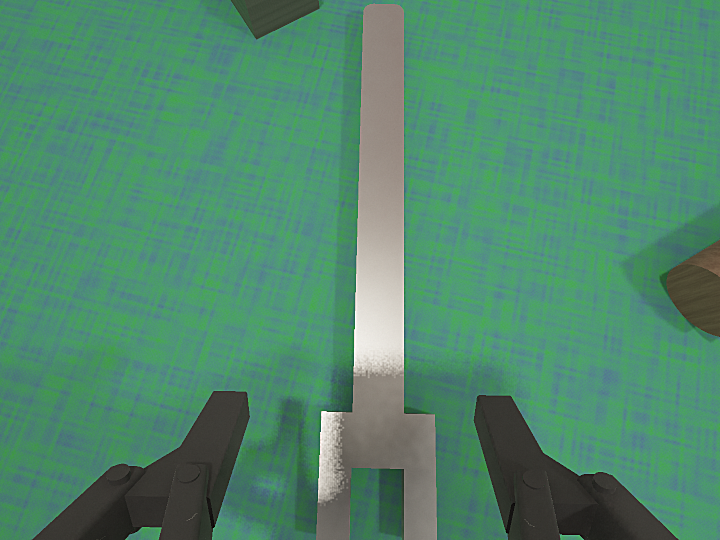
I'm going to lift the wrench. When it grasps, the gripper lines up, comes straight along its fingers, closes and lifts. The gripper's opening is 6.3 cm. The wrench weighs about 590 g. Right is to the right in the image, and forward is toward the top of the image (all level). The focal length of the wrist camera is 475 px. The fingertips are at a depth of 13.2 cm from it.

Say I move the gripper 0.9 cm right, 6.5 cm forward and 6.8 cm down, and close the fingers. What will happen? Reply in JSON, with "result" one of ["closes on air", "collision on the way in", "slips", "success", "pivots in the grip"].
{"result": "success"}

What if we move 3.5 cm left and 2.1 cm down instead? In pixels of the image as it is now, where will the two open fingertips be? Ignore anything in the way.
(154, 404) and (350, 407)
